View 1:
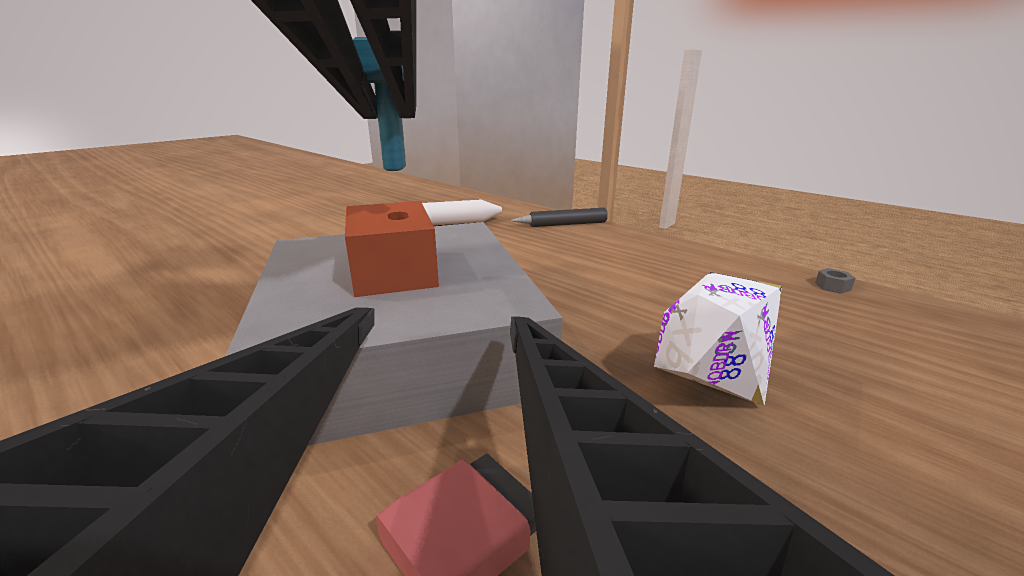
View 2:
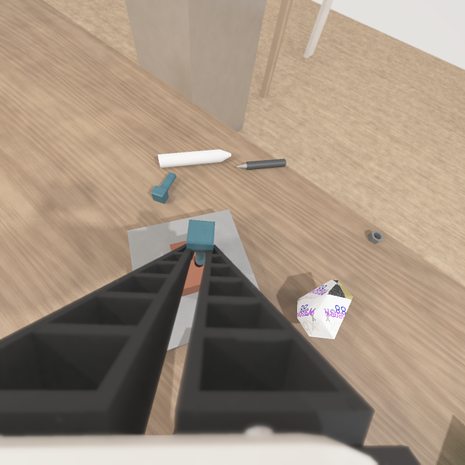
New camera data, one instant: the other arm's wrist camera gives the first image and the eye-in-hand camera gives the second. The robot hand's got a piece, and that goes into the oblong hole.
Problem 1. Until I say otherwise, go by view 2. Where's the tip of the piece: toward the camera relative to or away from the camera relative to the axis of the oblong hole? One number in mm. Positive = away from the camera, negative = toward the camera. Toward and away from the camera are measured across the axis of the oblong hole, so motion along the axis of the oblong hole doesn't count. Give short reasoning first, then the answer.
View 2: tip at (200, 258), oblong hole at (198, 260)
View 1: tip at (394, 168), oblong hole at (398, 215)
Let g be the gap along the axis, d the offset away from view 2's camera, and s the offset to the right in view 2
s ≈ 1.8 mm
In view 2 it looks 1.8 mm out along the axis: 0.35 g + 0.94 d - 0.01 s = 1.8
In view 1 it looks 18.4 mm out along the axis: 0.96 g + 0.27 d - 0.05 s = 18.4
Solving: g = 20.9 mm, d = -5.9 mm
So: -5.9

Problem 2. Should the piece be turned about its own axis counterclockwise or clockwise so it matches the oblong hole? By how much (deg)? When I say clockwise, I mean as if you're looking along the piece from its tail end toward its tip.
counterclockwise, 20 degrees

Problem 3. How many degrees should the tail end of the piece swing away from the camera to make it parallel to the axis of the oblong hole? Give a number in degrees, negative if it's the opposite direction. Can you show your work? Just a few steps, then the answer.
Tip at (200, 258)
30 mm back along its center line: (201, 242)
If it were straight, that would be at (200, 242)
The difference has a component of 0.2 px away from the camera
At about 1.34 px/mm, that's 0.2 / 1.34 = 0.1 mm
Its tail end leans asin(0.1 / 30) = 0° that way
So: 0
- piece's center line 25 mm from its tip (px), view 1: (388, 100)
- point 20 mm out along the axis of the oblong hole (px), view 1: (393, 168)
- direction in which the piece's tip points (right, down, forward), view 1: [-0.01, 0.91, 0.42]
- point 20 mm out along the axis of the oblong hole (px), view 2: (198, 252)
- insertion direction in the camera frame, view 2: [-0.13, 0.47, 0.88]
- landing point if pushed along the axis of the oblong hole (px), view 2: (200, 266)
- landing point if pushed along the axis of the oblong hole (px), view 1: (400, 219)
